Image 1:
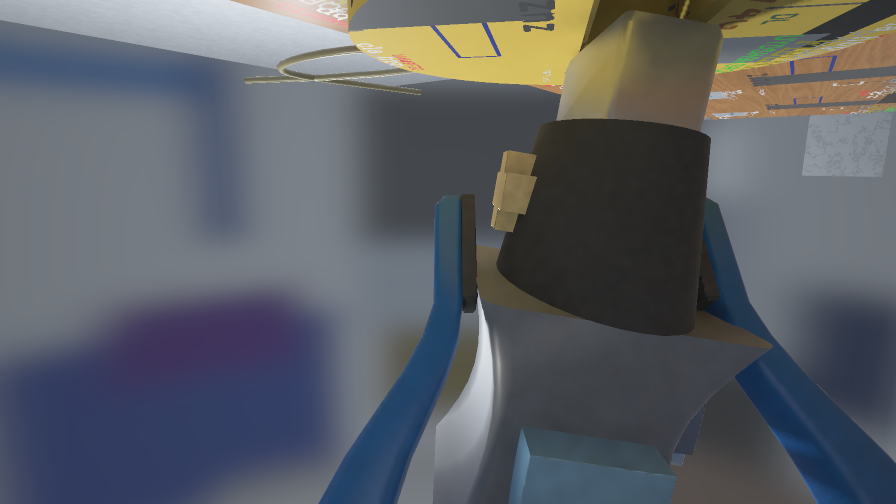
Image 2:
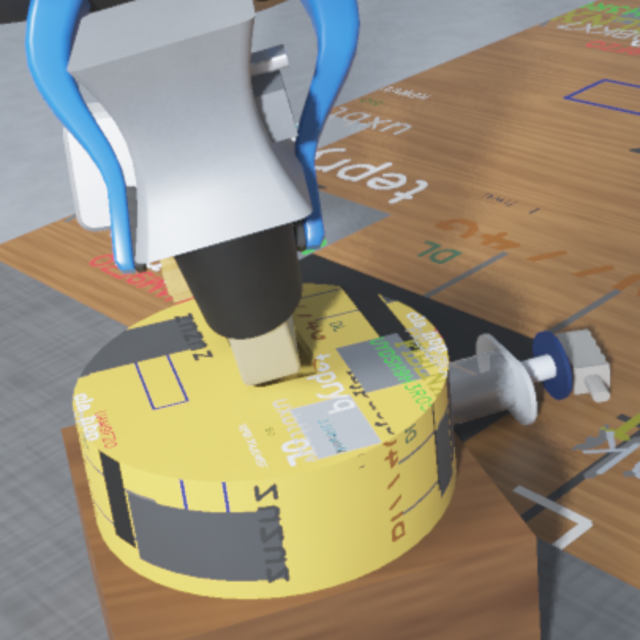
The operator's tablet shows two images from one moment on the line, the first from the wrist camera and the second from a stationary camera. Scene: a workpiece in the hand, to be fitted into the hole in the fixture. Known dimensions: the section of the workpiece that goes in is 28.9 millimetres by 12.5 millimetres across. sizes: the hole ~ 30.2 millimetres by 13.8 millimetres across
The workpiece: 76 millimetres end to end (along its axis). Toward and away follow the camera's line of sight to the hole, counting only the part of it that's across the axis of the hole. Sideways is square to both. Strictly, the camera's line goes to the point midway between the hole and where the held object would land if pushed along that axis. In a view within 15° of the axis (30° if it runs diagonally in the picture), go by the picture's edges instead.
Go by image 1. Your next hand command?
Swing the workpiece's rear end 8 deg right and 4 deg away from the camera, pivoting on its tip. Twist it 12 deg counterclockwise, as seen from its rear end. Move the workpiece 1.3 mm right and 3.4 mm toward the camera. Then guide it straight in.
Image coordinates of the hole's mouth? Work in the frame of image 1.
[642, 28]
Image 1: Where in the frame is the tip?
[631, 47]
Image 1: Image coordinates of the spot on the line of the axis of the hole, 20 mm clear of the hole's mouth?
[632, 172]
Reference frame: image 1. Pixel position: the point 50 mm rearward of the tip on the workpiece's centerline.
[564, 360]
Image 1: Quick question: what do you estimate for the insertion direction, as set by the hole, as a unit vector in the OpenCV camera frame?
[0.01, -0.98, -0.17]
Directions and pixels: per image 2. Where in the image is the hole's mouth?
[268, 346]
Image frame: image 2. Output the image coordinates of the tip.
[269, 348]
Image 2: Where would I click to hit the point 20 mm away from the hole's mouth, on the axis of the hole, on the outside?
[257, 265]
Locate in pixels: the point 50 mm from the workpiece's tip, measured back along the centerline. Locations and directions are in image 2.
[201, 139]
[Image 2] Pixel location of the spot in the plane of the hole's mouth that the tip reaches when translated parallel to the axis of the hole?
[270, 354]
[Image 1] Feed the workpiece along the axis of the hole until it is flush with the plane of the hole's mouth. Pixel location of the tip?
[632, 35]
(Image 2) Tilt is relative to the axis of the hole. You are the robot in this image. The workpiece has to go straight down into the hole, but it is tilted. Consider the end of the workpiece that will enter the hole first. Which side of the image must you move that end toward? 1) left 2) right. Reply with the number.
1
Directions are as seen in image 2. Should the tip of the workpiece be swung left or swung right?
It should be swung left.
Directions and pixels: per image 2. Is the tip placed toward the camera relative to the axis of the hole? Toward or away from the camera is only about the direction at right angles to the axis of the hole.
yes
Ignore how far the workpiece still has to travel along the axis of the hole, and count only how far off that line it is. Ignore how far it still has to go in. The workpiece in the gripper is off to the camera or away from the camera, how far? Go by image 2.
To the camera, 3.7 mm.
